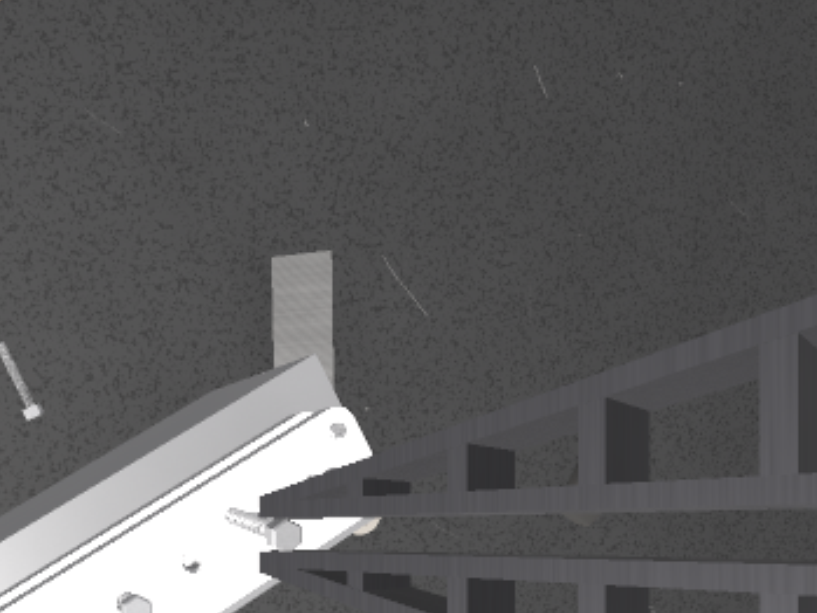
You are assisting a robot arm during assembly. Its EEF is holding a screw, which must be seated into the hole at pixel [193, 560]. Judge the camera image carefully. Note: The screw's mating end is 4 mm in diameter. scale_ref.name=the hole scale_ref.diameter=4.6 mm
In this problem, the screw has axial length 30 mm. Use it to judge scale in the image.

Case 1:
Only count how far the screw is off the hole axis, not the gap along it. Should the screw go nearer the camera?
Yes

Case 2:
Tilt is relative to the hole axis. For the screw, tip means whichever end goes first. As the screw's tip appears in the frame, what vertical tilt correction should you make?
Tip tilted down

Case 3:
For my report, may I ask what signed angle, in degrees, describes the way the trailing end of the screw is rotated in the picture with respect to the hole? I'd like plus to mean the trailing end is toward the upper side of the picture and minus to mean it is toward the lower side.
-3°

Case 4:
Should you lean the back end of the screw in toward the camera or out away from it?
toward

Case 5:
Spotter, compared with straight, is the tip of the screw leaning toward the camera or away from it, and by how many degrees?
Toward the camera, 4°

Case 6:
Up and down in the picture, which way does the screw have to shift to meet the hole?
Down
